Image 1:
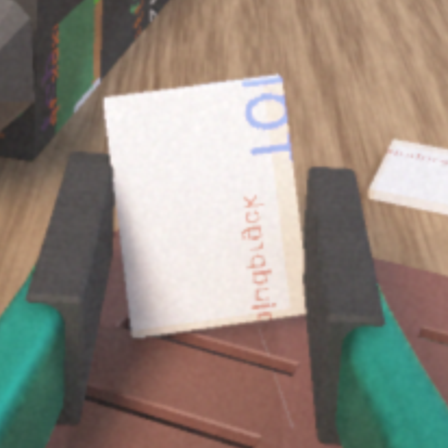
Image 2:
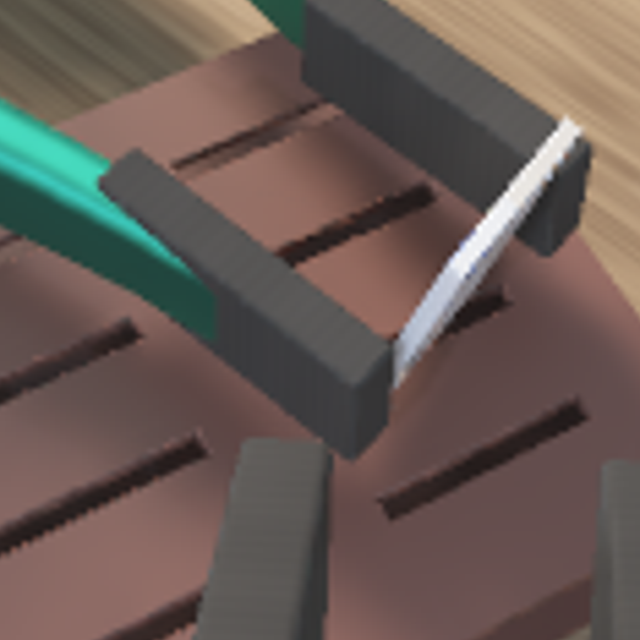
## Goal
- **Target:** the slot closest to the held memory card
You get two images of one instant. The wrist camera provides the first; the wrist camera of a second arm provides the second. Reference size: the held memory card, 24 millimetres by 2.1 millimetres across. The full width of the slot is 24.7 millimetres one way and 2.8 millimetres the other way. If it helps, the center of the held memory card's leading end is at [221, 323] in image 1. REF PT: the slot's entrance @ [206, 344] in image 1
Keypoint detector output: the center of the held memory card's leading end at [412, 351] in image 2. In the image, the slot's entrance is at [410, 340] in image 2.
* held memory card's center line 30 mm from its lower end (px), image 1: [194, 101]
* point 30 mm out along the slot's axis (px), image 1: [216, 135]
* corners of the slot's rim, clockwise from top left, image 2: [304, 379], [499, 283], [513, 303], [317, 399]
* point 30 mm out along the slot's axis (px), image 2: [426, 185]
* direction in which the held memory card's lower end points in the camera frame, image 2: [-0.32, 0.63, 0.71]
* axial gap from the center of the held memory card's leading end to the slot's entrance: 2.1 mm
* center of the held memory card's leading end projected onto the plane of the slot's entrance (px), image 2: [411, 361]
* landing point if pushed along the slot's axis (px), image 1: [220, 337]
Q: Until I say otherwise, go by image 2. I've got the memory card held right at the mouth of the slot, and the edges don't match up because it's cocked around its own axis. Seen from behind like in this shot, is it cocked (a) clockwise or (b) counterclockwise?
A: b
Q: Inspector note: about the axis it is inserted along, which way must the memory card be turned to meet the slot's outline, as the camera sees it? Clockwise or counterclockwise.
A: clockwise
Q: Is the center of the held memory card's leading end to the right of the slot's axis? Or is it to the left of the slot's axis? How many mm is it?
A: right, 0.3 mm
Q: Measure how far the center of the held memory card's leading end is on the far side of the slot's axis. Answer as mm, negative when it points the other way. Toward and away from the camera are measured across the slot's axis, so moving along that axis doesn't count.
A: -2.5
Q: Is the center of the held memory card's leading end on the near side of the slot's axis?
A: yes
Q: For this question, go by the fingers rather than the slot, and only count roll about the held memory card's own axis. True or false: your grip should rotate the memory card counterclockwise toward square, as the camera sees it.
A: False
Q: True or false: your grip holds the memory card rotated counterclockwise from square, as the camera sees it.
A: True
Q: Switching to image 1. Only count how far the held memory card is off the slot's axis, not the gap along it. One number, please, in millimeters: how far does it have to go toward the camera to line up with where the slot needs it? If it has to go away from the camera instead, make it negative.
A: +1.7 mm
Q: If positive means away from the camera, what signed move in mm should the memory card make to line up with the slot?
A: -1.7 mm
